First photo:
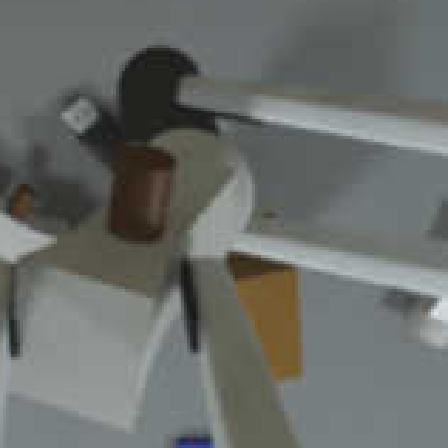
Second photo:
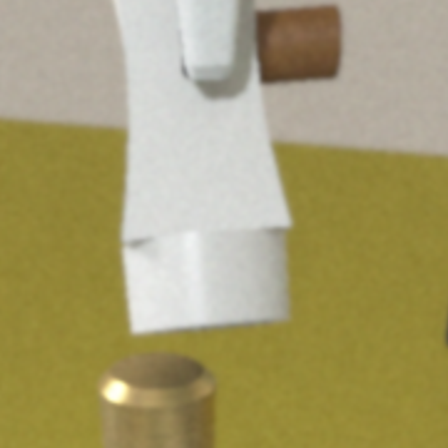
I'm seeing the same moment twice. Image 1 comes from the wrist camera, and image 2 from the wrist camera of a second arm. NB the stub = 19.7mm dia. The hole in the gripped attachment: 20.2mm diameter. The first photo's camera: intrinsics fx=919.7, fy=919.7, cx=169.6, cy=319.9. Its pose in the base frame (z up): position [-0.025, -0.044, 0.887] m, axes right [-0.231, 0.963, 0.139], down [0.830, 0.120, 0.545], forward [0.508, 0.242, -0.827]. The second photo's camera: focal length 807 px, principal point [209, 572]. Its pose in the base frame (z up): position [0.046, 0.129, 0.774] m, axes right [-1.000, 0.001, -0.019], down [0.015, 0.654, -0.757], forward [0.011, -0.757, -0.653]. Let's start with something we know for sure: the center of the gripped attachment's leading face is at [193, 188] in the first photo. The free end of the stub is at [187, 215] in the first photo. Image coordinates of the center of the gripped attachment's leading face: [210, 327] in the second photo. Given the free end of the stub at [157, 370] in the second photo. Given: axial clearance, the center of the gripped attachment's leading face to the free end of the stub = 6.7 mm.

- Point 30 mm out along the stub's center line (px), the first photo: [201, 283]
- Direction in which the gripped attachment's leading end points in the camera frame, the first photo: [0.30, -0.50, 0.81]
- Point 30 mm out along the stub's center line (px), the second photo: [149, 172]
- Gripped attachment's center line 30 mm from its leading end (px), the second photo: [193, 123]
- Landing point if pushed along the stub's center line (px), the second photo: [210, 366]
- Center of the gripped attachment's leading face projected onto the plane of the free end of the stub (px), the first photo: [190, 176]
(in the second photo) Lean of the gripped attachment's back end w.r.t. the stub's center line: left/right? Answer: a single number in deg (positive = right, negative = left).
-4
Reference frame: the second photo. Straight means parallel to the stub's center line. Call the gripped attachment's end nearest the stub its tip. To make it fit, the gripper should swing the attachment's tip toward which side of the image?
Left
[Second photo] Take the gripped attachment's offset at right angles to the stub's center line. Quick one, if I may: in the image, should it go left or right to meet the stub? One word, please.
left
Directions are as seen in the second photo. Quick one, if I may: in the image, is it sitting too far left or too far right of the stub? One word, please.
right
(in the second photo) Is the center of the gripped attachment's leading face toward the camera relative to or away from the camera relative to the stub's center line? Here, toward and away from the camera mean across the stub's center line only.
Away
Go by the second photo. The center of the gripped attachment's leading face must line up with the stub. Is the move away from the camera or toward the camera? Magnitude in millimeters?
Toward, 1.3 mm
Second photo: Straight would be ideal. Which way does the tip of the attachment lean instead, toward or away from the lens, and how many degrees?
Toward the lens, 21°
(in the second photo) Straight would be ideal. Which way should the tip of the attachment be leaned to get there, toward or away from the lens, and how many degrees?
Away from the lens, 21°
